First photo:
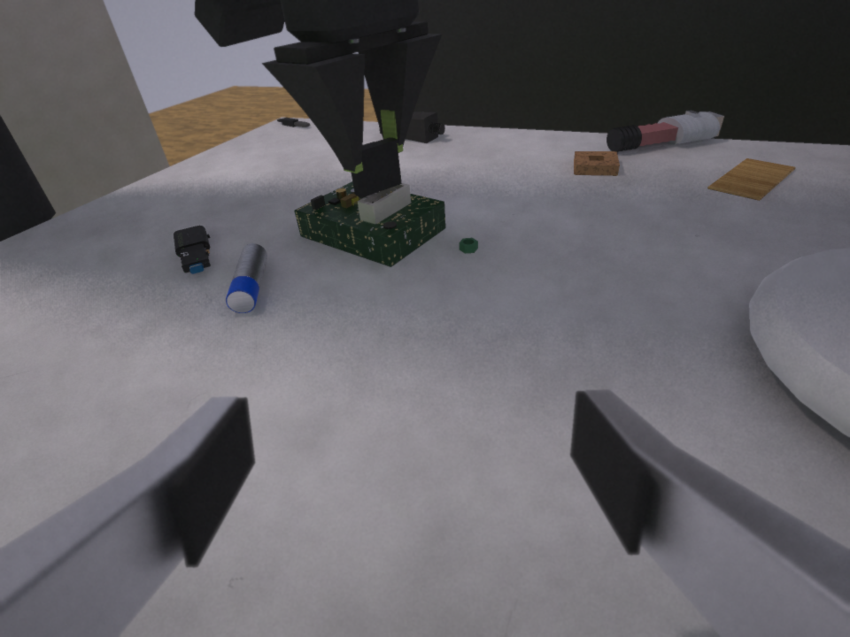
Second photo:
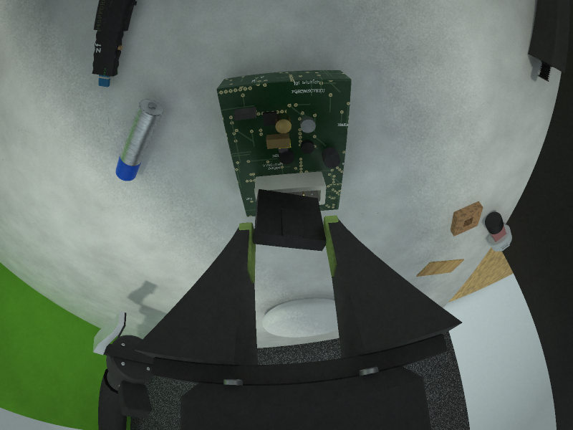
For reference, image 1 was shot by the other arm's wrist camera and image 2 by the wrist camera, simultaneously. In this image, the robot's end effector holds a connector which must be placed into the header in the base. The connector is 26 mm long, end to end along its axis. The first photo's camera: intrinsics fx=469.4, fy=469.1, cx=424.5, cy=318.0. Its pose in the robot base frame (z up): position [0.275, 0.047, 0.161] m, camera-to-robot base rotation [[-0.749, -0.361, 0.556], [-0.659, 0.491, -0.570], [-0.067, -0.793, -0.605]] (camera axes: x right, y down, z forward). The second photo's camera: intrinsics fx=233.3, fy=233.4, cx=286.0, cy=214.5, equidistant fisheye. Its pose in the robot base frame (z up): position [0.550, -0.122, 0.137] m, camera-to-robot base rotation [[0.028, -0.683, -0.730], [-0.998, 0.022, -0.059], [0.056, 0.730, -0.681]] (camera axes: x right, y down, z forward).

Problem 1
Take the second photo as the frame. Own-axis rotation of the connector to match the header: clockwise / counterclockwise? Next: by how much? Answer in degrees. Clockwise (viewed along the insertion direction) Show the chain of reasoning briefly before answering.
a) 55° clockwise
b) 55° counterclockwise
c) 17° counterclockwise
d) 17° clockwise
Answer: Across its leading end, its midline runs from (257, 193) to (315, 202)
Matched to the header, that would run from (257, 200) to (317, 196)
So it's rolled about 17° clockwise
Answer: c

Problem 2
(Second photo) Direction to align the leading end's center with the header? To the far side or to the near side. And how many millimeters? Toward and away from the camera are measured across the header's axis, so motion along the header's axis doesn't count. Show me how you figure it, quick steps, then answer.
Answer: The second photo: leading end at (287, 198), header at (291, 198)
The first photo: leading end at (378, 189), header at (384, 193)
Let g be the gap along the axis, d the offset away from the second photo's camera, and s the offset to the right in the second photo
s ≈ -1.7 mm
In the second photo it looks -0.1 mm out along the axis: 0.68 g + 0.73 d + 0.01 s = -0.1
In the first photo it looks 2.3 mm out along the axis: 0.93 g - 0.25 d + 0.28 s = 2.3
Solving: g = 2.4 mm, d = -2.3 mm
Answer: far side, 2.3 mm

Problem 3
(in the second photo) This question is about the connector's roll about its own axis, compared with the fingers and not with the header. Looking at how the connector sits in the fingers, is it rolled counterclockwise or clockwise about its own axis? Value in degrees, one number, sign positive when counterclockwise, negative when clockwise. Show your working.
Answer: Across its leading end, its midline runs from (257, 193) to (315, 202)
Square in the fingers, that would run from (257, 200) to (317, 196)
So it's rolled about 17° clockwise
Answer: -17

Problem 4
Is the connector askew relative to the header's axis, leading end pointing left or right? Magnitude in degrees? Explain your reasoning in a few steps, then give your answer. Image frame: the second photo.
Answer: Leading end at (287, 198)
20 mm back along its center line: (289, 231)
If it were straight, that would be at (290, 231)
The difference has a component of 0.6 px left
At about 2.43 px/mm, that's 0.6 / 2.43 = 0.2 mm
Its rear end leans asin(0.2 / 20) = 1° that way, so its leading end points right
Answer: right, 1°

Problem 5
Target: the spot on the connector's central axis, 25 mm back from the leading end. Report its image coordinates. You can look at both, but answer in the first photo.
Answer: (372, 146)

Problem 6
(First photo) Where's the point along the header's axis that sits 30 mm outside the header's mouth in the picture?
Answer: (377, 140)

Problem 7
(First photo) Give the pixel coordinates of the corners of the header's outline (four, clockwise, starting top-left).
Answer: (362, 200), (394, 183), (404, 185), (372, 203)

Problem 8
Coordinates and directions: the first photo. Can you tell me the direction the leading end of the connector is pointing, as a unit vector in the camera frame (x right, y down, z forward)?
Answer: [0.08, 0.79, 0.61]

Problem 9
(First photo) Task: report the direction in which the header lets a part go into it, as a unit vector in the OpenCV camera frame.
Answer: [0.07, 0.79, 0.61]

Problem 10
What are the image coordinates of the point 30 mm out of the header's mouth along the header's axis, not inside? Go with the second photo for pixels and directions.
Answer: (296, 249)

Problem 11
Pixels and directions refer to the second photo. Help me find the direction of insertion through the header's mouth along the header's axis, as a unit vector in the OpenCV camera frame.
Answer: [-0.06, -0.73, 0.68]

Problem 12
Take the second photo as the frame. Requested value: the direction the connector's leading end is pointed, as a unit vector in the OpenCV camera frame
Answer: [-0.04, -0.73, 0.69]

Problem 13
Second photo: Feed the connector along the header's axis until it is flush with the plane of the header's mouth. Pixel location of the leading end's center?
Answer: (287, 194)

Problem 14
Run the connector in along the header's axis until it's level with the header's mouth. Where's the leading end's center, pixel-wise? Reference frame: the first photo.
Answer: (379, 193)
